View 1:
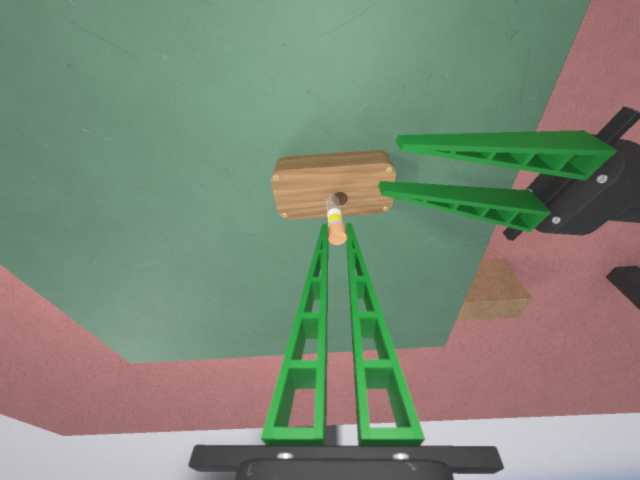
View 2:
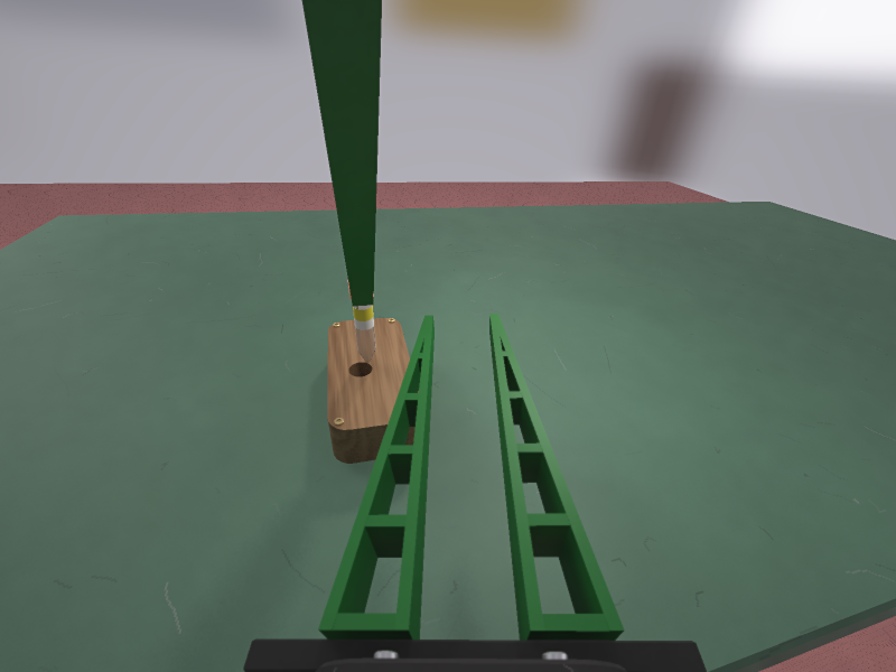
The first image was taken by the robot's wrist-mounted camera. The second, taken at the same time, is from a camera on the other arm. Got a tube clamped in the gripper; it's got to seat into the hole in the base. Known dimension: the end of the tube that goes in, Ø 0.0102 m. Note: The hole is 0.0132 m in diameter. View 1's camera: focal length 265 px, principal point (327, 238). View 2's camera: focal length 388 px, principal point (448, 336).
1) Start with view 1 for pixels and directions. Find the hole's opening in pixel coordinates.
(339, 198)

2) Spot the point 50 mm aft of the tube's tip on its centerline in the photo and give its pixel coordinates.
(337, 234)

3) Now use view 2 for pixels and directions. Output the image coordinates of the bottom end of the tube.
(367, 361)

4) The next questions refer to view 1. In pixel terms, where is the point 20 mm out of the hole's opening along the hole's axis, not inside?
(341, 213)

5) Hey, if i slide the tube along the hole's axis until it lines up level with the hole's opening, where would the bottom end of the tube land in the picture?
(331, 194)

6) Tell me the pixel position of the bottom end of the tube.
(331, 194)

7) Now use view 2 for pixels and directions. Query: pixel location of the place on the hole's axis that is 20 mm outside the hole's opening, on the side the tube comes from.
(358, 340)

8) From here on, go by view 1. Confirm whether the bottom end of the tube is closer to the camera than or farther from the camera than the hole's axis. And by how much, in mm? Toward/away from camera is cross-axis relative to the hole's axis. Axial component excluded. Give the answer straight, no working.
closer, 4.6 mm

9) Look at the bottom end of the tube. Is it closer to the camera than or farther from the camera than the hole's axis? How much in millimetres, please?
closer, 4.6 mm

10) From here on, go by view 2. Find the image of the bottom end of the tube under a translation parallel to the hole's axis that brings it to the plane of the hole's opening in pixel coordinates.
(367, 361)

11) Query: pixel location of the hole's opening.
(360, 369)

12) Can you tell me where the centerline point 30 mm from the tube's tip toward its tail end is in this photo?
(363, 318)

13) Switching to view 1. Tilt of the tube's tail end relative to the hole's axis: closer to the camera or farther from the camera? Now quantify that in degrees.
farther, 0.9 deg

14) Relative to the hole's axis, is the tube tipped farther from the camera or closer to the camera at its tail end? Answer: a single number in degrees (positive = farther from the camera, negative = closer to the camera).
+0.9

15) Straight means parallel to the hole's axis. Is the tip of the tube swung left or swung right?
It's swung left.

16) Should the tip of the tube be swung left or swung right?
It should be swung right.

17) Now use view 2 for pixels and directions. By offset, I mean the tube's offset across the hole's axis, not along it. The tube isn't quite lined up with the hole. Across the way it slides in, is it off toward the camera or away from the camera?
away

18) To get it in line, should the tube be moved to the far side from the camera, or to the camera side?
To the camera side, 6.5 mm.
